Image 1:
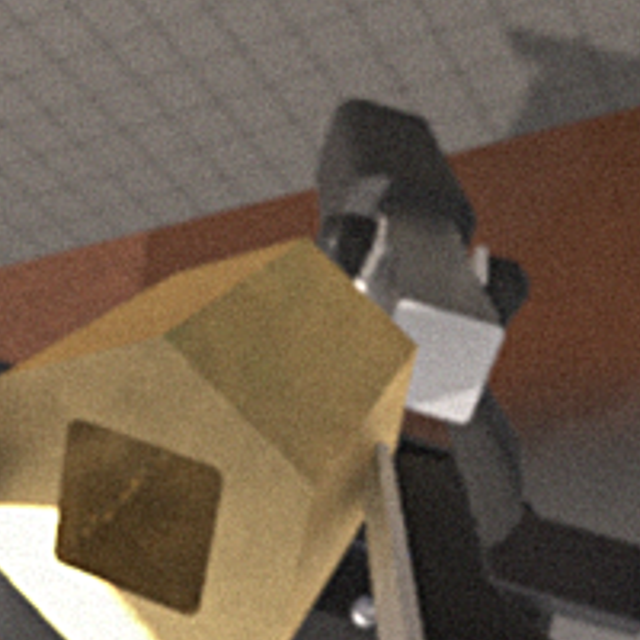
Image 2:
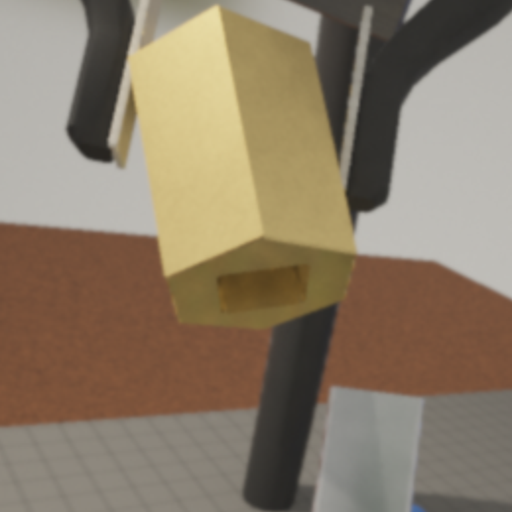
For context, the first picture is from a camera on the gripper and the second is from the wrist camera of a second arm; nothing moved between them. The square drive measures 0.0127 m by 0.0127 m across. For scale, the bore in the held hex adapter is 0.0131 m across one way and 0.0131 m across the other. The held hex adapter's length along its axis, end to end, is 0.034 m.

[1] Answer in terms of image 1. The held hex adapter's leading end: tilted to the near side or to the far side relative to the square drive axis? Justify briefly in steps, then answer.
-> Leading end at [280, 375]
30 mm back along its center line: [156, 495]
If it were straight, that would be at [277, 537]
The difference has a component of 44.8 px to the near side
At about 11.13 px/mm, that's 44.8 / 11.13 = 4.0 mm
Its tail end leans asin(4.0 / 30) = 8° that way, so its leading end points to the far side
Final answer: Far side
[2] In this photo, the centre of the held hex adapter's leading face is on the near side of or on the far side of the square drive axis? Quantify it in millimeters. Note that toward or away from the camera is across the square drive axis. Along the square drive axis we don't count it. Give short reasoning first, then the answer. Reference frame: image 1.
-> Image 1: leading end at [280, 375], square drive at [433, 362]
Image 2: leading end at [263, 290], square drive at [375, 405]
Let g be the gap along the axis, d the offset away from image 1's camera, and s the offset to the right in image 1
s ≈ -16.7 mm
In image 1 it looks -2.8 mm out along the axis: 0.42 g + 0.9 d + 0.13 s = -2.8
In image 2 it looks 14.4 mm out along the axis: 0.96 g + 0.24 d - 0.12 s = 14.4
Solving: g = 14.8 mm, d = -7.6 mm
Final answer: 7.6 mm to the near side
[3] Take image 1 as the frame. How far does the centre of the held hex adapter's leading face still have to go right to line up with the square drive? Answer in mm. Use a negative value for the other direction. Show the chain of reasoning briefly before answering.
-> Leading end at [280, 375], square drive at [433, 362]
Gap along the axis ≈ 14.9 mm
Pushed straight on, it lands at [281, 321]
Its miss has a component of 145.4 px left
Scale that way ≈ 8.71 px/mm
Offset = 145.4 / 8.71 = 16.7 mm
Final answer: +16.7
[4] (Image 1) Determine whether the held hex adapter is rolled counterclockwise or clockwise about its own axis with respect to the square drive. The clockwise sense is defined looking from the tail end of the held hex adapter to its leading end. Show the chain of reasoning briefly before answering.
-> Across its leading end, its midline runs from [166, 339] to [402, 414]
Matched to the square drive, that would run from [169, 326] to [398, 428]
So it's rolled about 7° counterclockwise
Final answer: Counterclockwise
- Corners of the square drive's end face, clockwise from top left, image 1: [400, 298], [506, 329], [466, 424], [363, 394]
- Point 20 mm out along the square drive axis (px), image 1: [458, 445]
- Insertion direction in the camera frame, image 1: [0.08, -0.36, 0.93]
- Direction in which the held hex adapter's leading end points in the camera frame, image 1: [0.39, -0.25, 0.88]
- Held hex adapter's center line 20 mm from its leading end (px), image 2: [239, 168]
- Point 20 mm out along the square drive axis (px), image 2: [392, 275]
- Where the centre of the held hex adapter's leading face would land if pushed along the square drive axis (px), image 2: [247, 387]
